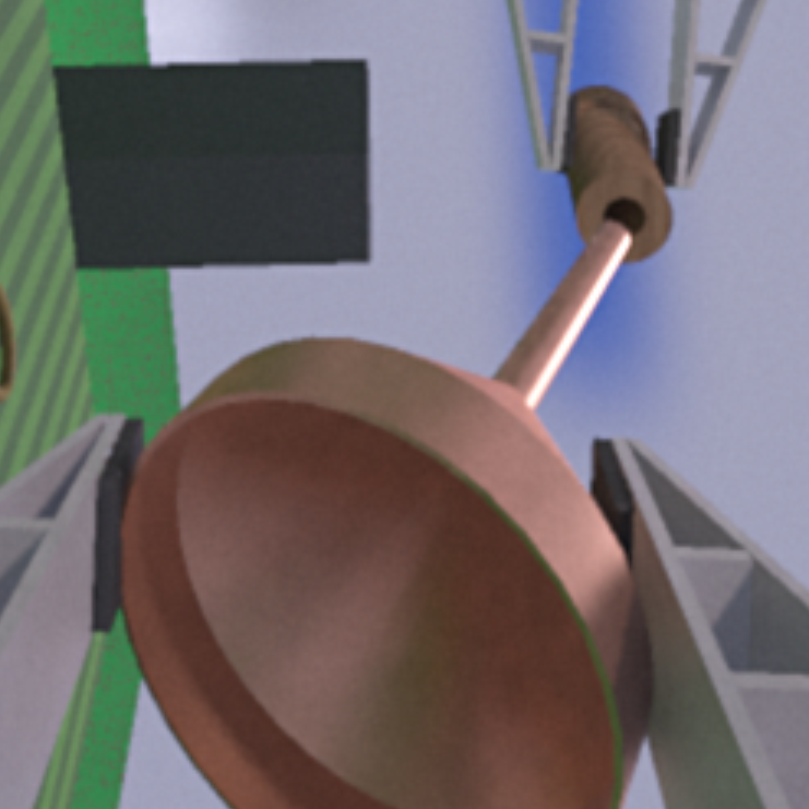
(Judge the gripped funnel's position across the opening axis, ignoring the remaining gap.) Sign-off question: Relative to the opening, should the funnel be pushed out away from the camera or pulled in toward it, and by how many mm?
Out away from the camera, 6.4 mm
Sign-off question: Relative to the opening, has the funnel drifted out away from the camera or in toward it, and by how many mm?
In toward the camera, 6.4 mm
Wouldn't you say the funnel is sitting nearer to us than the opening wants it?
Yes
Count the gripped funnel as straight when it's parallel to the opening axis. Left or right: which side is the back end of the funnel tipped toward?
Left
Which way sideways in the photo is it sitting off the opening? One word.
left
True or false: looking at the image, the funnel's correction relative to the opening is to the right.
True
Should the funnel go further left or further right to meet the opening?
right
